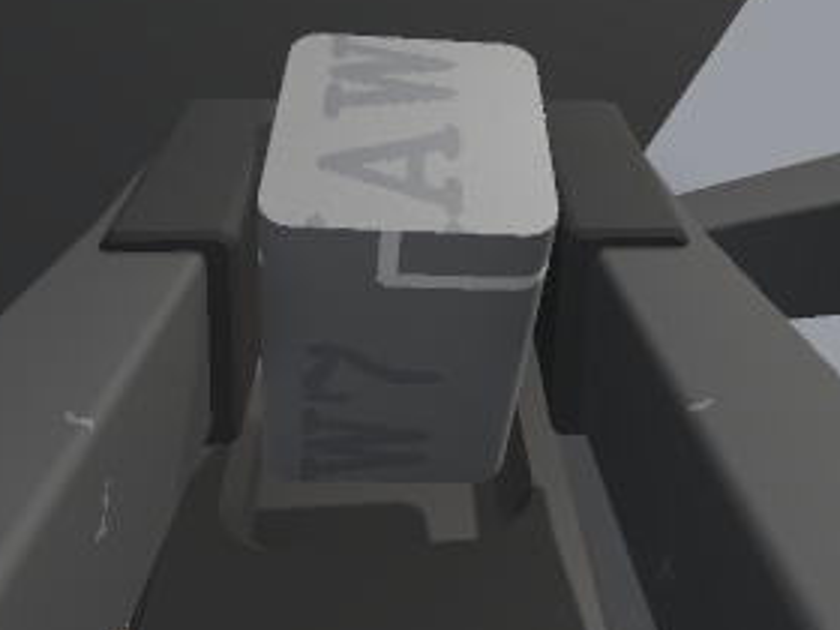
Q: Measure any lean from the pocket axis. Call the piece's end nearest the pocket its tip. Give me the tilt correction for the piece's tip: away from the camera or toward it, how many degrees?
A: Toward the camera, 22°
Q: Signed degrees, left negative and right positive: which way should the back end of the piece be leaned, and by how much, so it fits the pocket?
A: -3°
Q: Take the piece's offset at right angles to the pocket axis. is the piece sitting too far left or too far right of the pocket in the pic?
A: too far right
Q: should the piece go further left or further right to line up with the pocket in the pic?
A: further left
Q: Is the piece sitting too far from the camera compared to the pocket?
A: No
